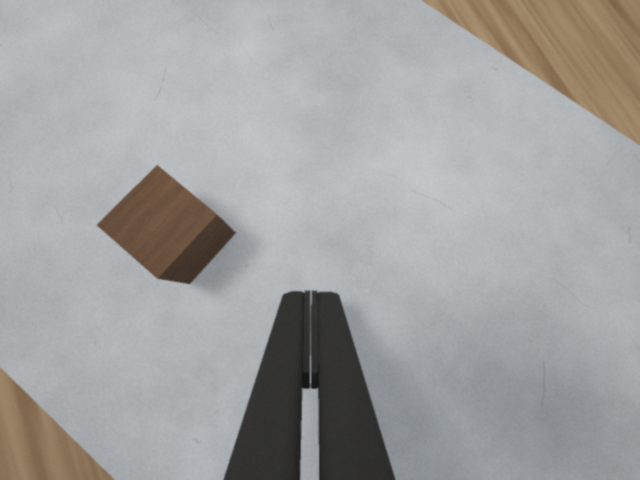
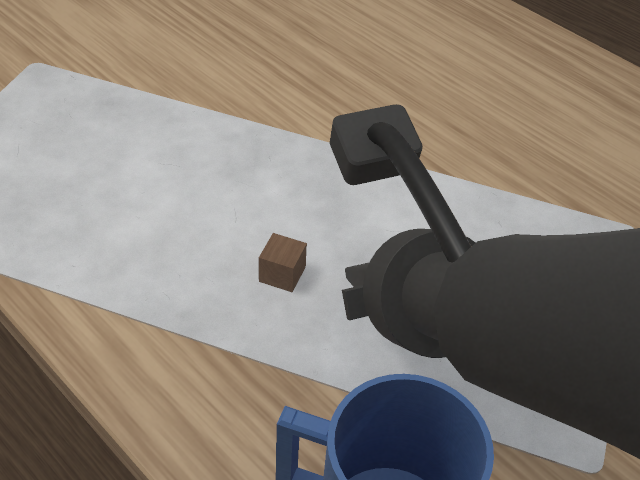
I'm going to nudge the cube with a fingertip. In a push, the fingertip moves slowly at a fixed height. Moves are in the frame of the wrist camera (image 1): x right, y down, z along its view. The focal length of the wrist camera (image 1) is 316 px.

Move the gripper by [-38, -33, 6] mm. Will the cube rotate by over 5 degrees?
Yes
